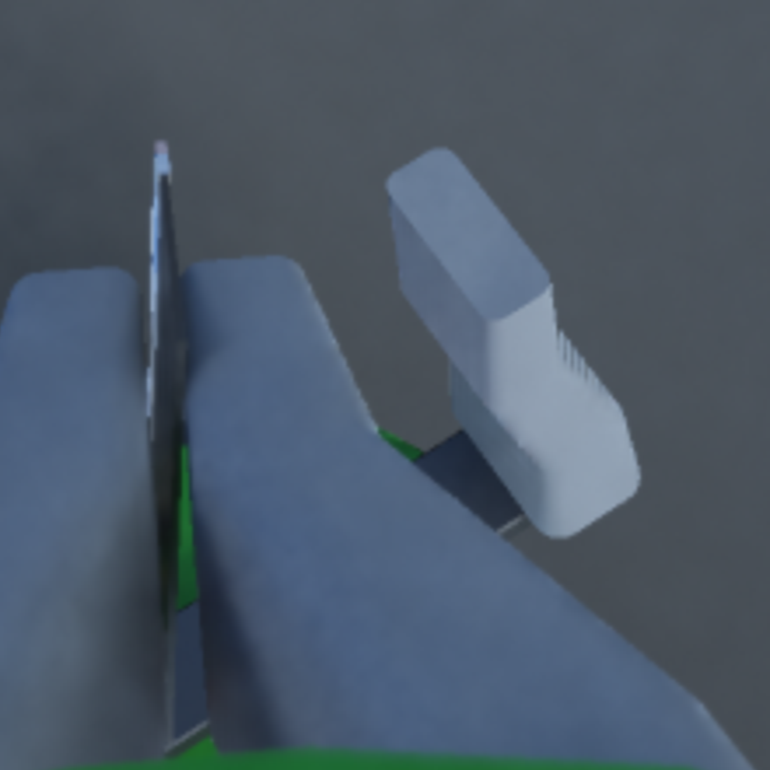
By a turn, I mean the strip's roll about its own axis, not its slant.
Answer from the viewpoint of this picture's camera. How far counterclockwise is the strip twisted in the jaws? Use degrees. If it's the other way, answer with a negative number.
-5
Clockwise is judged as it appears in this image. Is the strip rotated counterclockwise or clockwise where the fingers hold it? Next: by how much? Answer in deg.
Clockwise, 5 degrees
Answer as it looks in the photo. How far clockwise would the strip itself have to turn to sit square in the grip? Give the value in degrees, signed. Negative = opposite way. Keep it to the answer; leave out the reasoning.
-5
